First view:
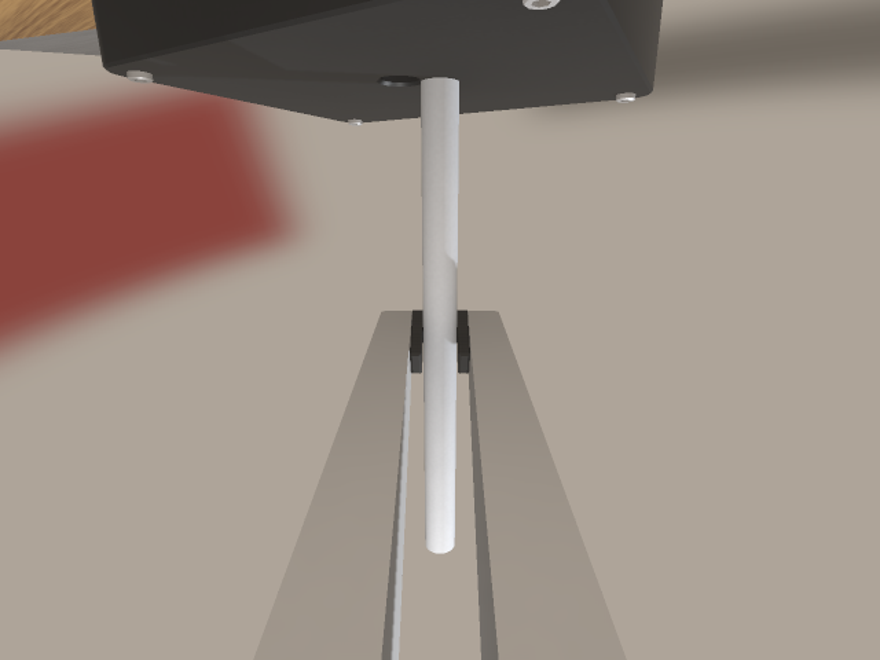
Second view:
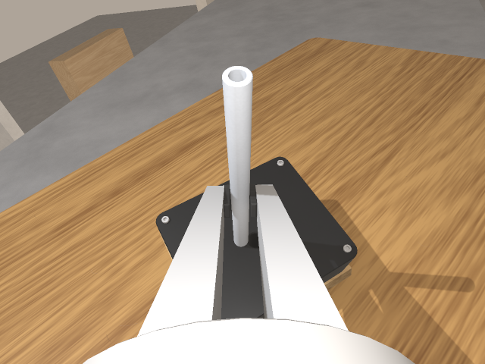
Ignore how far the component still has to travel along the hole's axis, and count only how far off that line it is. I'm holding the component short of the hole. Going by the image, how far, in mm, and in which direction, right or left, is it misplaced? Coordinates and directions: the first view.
7.8 mm, right
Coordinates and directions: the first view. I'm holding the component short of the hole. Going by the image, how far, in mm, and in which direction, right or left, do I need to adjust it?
7.8 mm, left
